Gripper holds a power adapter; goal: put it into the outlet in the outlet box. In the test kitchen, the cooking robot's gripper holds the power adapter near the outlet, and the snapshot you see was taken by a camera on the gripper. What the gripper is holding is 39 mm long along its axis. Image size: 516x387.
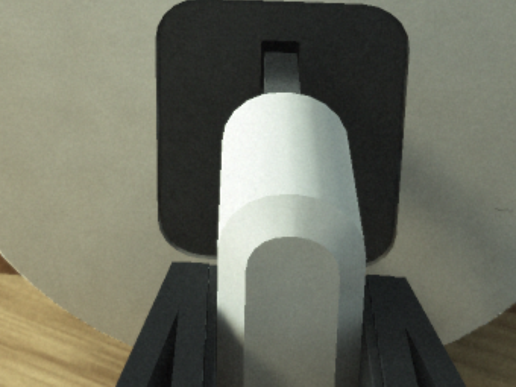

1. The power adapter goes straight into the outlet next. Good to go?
Yes. It's lined up and straight, so guide it straight in.

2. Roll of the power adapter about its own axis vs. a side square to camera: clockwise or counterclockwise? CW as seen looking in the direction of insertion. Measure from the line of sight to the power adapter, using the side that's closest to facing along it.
Clockwise
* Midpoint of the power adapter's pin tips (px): x=278, y=146
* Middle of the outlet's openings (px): x=277, y=138
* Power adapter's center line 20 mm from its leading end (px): x=282, y=247
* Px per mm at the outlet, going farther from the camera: 6.5
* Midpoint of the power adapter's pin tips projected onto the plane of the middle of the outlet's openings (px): x=277, y=138
